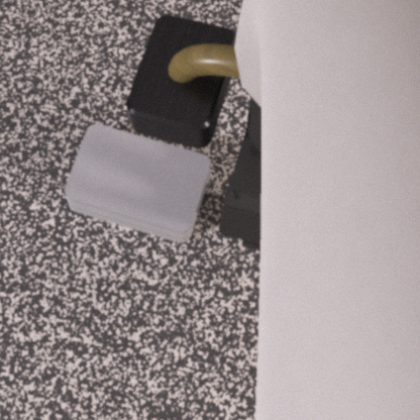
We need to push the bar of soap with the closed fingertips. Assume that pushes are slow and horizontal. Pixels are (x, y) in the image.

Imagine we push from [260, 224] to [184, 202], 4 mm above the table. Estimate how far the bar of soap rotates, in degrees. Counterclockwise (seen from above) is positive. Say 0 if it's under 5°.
0
